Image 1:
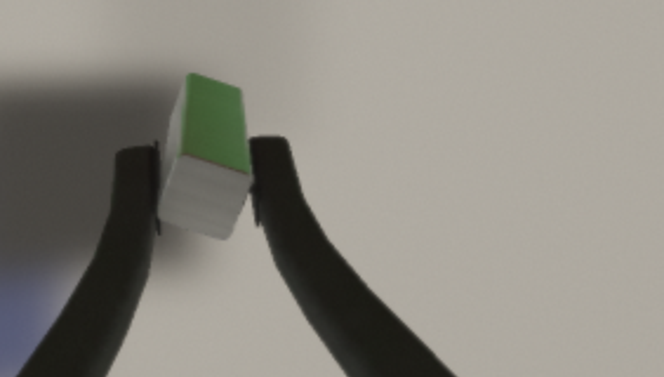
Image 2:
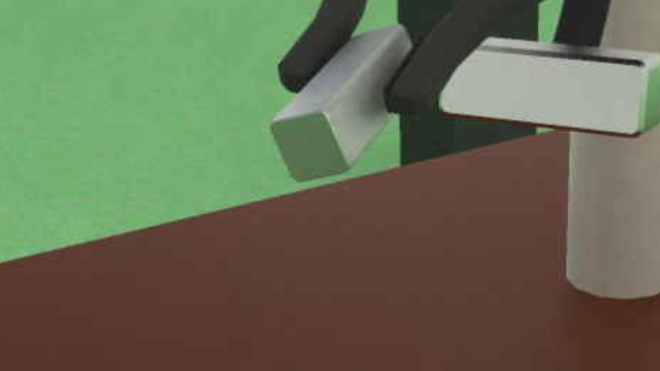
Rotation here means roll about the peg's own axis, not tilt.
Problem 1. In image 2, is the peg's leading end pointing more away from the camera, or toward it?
Toward
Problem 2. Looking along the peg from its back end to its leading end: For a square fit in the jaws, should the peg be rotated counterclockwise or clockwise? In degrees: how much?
Counterclockwise, 23 degrees
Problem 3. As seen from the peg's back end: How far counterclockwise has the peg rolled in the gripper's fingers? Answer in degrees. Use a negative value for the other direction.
-23
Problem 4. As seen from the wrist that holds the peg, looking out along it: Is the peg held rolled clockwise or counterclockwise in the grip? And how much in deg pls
Clockwise, 23 degrees
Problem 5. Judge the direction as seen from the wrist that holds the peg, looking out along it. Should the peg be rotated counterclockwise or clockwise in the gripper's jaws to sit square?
Counterclockwise
